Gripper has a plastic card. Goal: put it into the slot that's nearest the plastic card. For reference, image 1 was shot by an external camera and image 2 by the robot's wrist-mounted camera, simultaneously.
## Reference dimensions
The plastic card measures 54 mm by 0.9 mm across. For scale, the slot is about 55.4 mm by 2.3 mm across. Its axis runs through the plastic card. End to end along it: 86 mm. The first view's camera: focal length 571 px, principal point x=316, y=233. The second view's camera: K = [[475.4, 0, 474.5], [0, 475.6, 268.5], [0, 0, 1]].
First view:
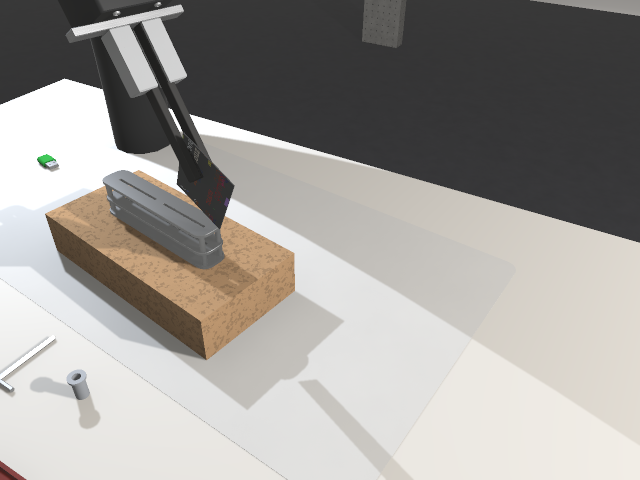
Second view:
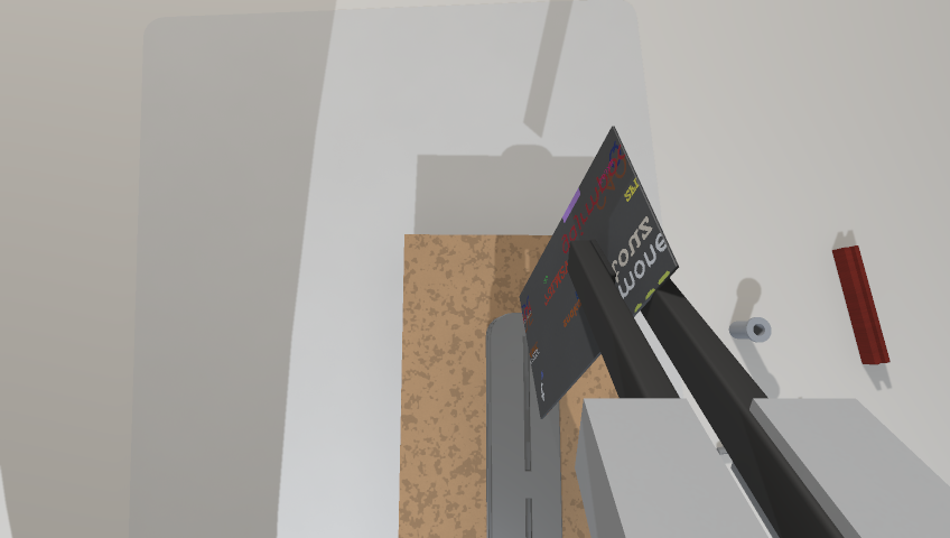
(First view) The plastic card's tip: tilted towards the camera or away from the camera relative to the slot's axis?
Away

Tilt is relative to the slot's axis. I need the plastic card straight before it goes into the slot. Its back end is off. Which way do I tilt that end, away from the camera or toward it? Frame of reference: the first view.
Away from the camera.

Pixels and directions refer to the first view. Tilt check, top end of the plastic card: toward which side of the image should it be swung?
Left

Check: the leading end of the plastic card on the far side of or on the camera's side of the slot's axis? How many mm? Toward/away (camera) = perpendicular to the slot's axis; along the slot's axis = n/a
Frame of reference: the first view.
Camera's side, 17 mm
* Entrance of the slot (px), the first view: x=183, y=214
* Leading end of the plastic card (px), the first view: x=198, y=206
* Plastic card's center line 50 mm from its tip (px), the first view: x=204, y=180
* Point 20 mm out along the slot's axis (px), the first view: x=180, y=195
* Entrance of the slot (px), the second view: x=527, y=402
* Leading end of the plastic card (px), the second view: x=529, y=352
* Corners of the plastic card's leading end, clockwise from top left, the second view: x=519, y=299, x=521, y=299, x=542, y=415, x=539, y=415
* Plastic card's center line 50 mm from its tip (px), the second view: x=583, y=272
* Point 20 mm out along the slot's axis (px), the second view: x=534, y=410
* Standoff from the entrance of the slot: 18 mm
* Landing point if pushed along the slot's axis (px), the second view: x=523, y=350
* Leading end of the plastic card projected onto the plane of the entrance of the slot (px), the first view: x=200, y=223
